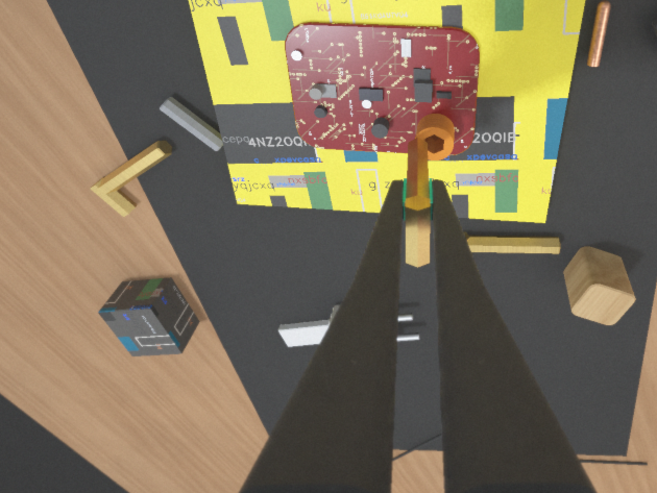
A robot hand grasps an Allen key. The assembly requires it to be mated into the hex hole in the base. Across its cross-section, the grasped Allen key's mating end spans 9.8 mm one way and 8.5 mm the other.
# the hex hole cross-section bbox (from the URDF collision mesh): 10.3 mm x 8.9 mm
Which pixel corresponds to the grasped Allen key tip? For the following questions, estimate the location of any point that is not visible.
[417, 146]
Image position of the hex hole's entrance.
[433, 144]
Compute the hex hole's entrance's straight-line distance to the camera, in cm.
22.3 cm
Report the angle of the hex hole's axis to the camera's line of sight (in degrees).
32.2°
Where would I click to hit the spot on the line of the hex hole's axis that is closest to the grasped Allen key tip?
[433, 146]
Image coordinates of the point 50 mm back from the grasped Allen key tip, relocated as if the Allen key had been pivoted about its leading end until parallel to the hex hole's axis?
[404, 220]
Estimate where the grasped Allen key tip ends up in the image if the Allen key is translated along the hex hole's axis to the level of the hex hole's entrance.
[418, 144]
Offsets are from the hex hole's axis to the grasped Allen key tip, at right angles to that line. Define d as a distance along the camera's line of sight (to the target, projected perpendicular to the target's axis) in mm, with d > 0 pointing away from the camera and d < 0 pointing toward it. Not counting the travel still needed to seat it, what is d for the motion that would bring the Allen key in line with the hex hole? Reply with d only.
-1
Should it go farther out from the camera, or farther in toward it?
Farther in toward the camera, 1 mm.
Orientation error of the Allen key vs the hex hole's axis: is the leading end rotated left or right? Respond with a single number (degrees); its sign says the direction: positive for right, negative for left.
-4.5
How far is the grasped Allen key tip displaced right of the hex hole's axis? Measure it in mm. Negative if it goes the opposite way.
-7
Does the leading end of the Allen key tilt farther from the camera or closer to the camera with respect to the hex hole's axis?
farther
